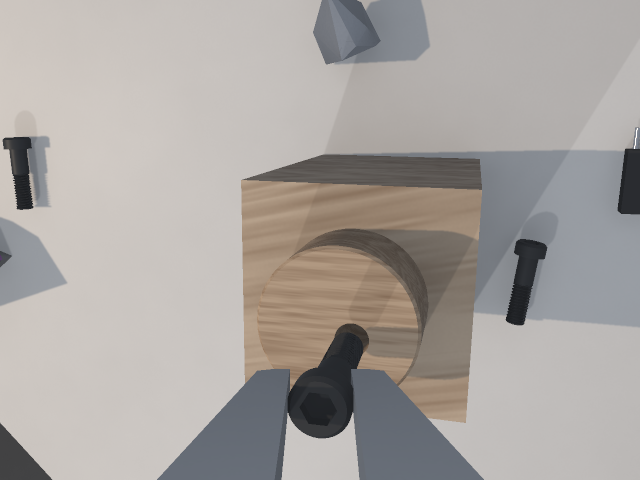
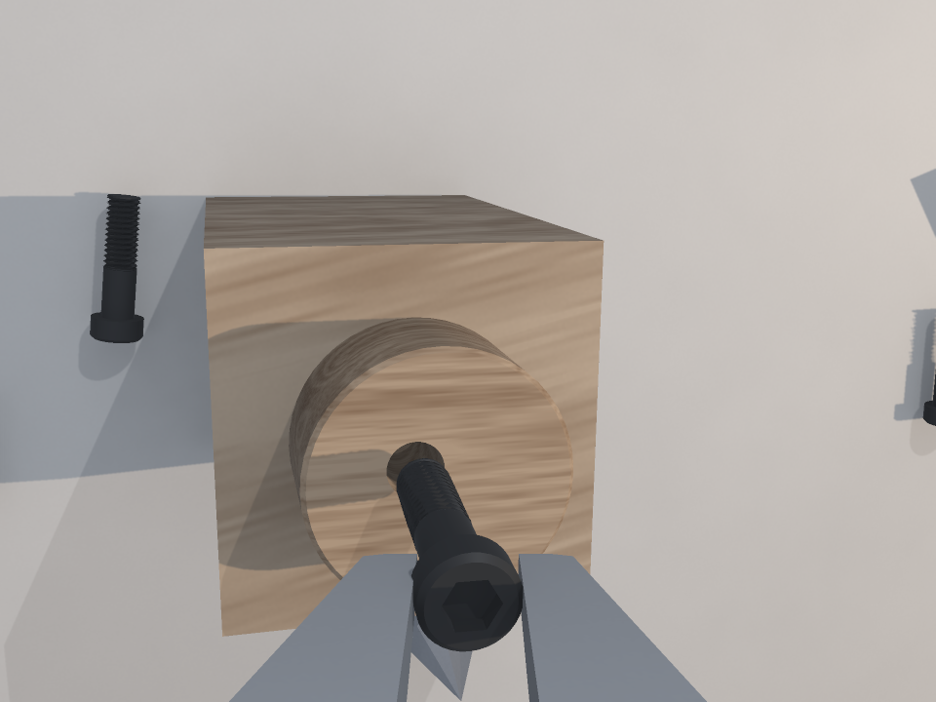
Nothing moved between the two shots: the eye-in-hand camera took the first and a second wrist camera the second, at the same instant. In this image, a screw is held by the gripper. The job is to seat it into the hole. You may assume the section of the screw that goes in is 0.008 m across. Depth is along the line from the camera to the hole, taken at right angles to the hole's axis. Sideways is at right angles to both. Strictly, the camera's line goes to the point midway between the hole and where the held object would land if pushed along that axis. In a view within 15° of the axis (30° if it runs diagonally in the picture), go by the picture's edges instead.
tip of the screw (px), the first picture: [347, 347]
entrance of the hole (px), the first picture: [351, 340]
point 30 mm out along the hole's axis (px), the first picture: [323, 393]
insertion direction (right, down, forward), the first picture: [0.24, -0.22, 0.95]
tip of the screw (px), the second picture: [422, 482]
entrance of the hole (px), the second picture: [415, 470]
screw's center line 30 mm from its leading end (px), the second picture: [463, 584]
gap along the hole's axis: 5.2 mm
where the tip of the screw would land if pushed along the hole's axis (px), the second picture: [415, 470]
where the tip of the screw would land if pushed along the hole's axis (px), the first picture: [351, 339]
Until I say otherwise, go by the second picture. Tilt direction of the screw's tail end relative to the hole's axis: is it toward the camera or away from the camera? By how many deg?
away, 1°
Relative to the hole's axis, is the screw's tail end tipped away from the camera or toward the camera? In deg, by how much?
away, 1°
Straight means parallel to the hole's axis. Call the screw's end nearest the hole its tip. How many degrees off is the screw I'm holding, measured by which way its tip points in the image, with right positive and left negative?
3°
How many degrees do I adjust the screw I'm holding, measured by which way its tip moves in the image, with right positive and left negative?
-3°
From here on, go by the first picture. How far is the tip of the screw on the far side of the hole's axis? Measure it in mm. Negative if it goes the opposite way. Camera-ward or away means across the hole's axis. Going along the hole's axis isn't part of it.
-0.1
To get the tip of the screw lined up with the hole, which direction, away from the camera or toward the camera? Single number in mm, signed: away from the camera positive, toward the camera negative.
0.1
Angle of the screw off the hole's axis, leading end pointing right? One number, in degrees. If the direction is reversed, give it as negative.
-1
